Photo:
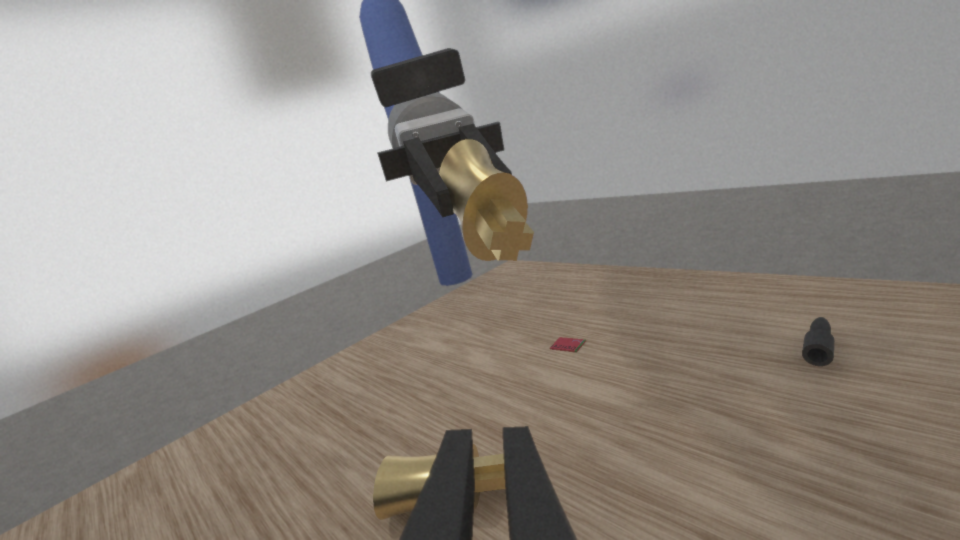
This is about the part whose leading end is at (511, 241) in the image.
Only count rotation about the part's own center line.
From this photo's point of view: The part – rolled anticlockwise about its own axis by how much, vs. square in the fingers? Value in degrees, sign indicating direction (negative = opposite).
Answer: -20
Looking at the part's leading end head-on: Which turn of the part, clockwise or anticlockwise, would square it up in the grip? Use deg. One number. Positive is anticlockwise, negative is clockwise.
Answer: 20
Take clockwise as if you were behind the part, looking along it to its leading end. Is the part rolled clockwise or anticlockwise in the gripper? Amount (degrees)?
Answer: 20° anticlockwise
